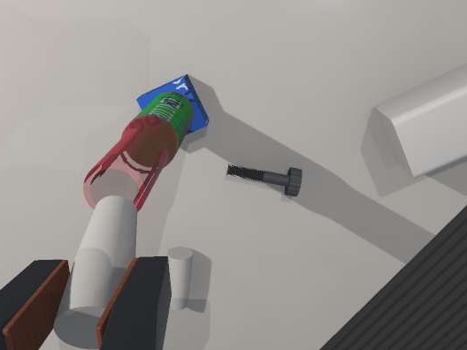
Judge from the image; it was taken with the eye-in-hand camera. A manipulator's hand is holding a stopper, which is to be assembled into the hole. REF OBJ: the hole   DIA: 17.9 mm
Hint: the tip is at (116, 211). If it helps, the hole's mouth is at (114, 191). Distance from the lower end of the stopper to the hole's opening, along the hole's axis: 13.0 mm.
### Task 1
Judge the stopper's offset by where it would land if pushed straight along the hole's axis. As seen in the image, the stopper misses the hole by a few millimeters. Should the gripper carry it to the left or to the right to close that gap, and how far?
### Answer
To the left, 4.3 mm

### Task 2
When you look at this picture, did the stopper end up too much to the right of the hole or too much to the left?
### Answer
right

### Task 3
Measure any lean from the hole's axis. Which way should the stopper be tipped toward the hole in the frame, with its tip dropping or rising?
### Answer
dropping

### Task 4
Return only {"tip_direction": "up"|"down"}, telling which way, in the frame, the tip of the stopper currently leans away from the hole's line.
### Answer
{"tip_direction": "up"}

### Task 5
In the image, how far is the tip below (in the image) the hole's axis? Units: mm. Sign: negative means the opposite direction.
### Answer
1.6
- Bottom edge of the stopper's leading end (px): (119, 226)
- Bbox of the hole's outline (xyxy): [89, 168, 139, 213]
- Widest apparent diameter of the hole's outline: 51 px
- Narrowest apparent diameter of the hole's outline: 44 px
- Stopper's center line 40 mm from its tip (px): (94, 312)
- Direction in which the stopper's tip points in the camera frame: [-0.09, -0.58, 0.81]
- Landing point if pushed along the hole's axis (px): (126, 195)
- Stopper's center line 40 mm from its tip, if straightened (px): (71, 280)
